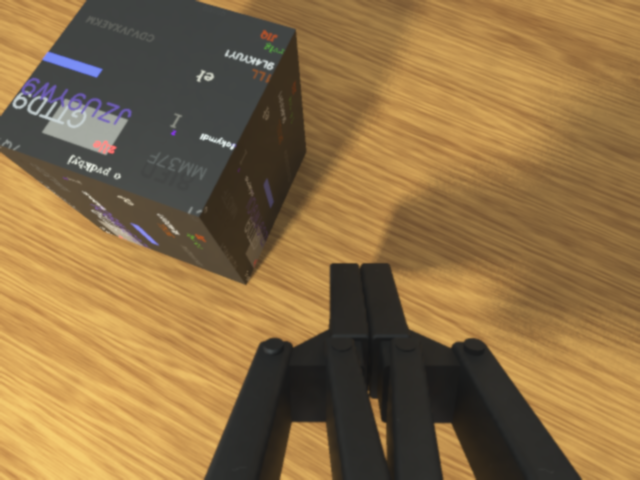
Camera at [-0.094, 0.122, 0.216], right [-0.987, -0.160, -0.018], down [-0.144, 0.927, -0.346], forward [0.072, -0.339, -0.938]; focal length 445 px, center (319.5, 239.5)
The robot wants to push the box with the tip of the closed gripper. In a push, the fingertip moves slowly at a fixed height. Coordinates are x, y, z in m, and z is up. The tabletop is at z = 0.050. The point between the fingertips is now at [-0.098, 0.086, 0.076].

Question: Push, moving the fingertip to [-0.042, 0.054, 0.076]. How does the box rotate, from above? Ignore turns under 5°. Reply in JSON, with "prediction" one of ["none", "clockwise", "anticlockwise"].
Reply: {"prediction": "none"}

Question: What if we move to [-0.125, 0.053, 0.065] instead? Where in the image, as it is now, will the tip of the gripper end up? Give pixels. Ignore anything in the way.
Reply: [442, 219]

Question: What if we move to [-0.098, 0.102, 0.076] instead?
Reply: [352, 337]
